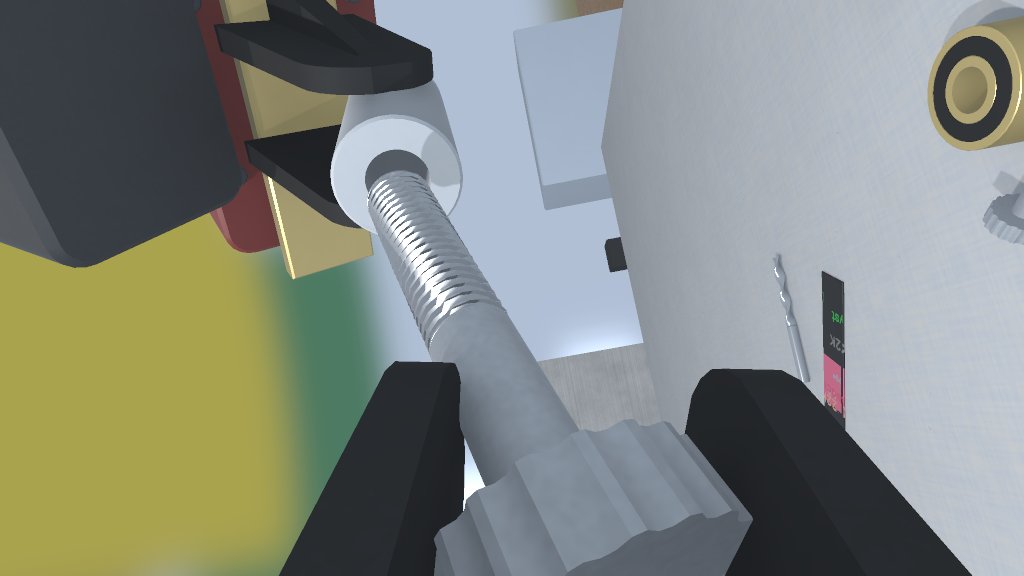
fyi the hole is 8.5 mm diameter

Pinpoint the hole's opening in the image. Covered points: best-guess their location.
(398, 181)
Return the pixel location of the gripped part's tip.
(398, 198)
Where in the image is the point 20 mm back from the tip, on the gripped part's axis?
(448, 294)
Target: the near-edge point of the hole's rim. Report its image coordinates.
(397, 149)
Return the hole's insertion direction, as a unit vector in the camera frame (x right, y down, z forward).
[-0.18, -0.53, 0.83]
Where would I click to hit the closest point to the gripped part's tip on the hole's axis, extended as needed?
(398, 200)
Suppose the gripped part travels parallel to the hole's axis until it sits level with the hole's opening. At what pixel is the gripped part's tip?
(398, 179)
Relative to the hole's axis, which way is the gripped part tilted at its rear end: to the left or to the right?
Right
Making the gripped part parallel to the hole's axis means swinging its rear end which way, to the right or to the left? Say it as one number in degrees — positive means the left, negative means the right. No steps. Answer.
+13
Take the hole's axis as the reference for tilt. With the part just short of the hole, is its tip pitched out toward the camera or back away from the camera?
Out toward the camera
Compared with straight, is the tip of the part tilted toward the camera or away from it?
The tip is tilted 5° toward the camera.
